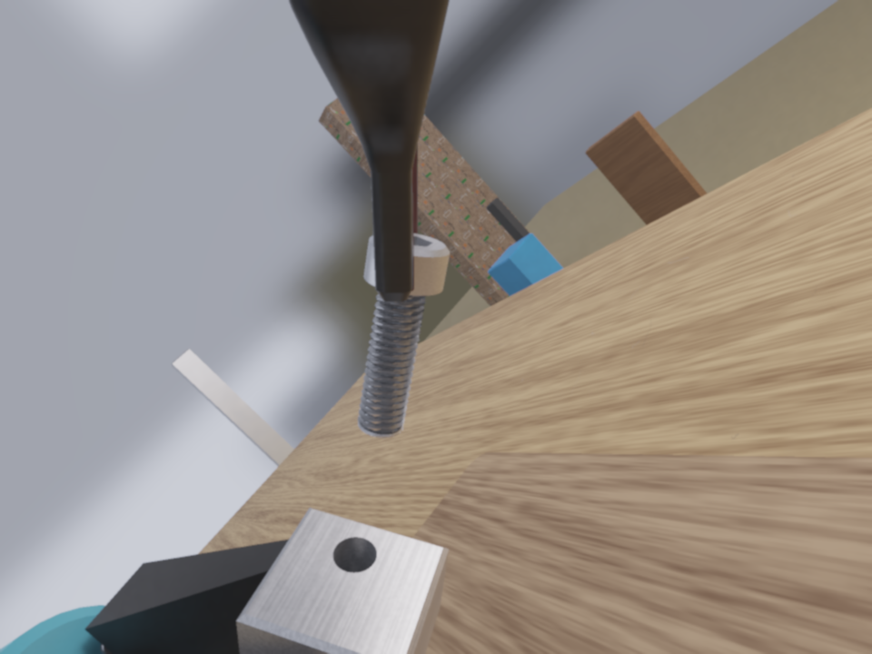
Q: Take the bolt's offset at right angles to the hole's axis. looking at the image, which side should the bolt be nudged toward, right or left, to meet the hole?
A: left

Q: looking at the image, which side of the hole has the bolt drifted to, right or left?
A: right

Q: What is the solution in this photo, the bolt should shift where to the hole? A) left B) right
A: A

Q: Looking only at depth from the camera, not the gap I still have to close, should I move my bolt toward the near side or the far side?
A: Toward the near side.

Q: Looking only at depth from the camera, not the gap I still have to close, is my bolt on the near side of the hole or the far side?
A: It's on the far side.

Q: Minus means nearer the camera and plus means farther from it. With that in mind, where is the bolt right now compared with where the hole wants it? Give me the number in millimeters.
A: +1 mm

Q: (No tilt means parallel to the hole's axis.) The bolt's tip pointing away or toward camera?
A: toward

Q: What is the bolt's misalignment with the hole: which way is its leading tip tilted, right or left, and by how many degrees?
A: Left, 5.1 degrees

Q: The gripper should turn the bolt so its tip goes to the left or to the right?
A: So the tip goes to the right.
